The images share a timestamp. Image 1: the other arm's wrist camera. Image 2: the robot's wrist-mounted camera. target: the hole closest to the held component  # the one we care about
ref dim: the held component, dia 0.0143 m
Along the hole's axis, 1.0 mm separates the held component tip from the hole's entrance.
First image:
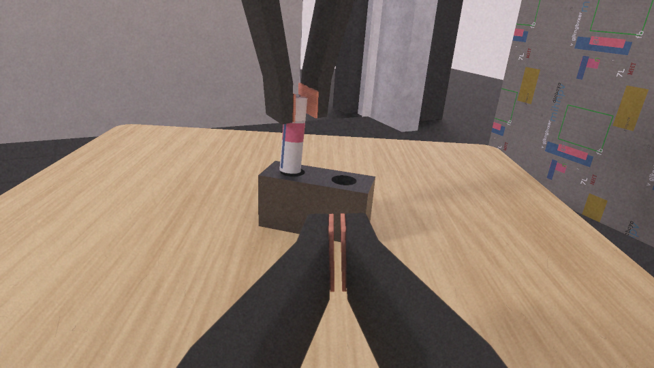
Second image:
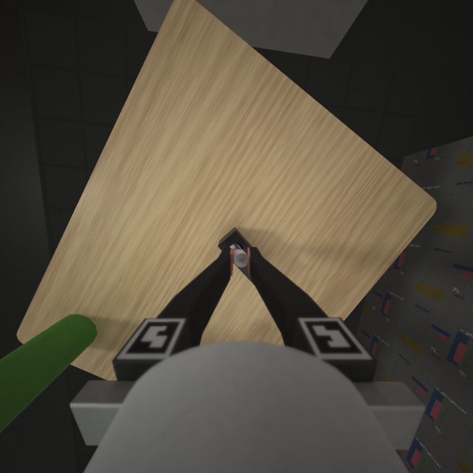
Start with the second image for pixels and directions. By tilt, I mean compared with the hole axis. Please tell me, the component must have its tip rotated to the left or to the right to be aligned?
To the right.
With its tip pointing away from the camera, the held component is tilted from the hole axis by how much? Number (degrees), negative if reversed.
+4
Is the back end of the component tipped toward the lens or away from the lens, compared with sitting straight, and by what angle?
Toward the lens, 4°
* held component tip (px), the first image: (290, 171)
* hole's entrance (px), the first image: (292, 171)
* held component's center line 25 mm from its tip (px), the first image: (293, 134)
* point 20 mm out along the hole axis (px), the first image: (293, 143)
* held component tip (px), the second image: (234, 249)
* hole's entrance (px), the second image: (236, 249)
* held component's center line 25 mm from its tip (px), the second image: (237, 254)
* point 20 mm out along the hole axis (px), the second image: (236, 254)
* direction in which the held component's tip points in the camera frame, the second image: [-0.14, -0.11, 0.98]
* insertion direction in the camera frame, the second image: [-0.04, -0.18, 0.98]
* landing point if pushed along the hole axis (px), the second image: (234, 249)
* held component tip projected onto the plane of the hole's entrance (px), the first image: (290, 172)
